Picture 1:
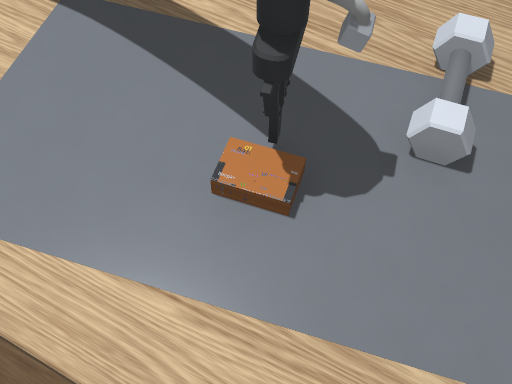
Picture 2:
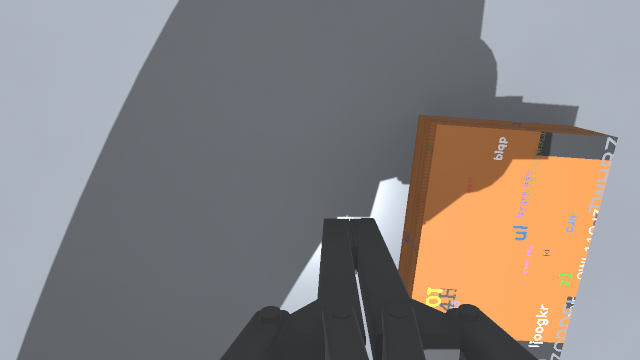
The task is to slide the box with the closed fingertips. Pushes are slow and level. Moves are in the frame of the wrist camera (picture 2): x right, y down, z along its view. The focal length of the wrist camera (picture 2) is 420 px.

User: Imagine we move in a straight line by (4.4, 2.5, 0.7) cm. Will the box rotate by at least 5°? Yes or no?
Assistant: Yes

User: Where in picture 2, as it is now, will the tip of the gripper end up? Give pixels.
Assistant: (464, 295)

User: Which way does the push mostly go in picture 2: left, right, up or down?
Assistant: right

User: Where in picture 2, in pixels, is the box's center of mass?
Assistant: (488, 237)

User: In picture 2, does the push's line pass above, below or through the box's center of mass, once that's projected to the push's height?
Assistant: Below it
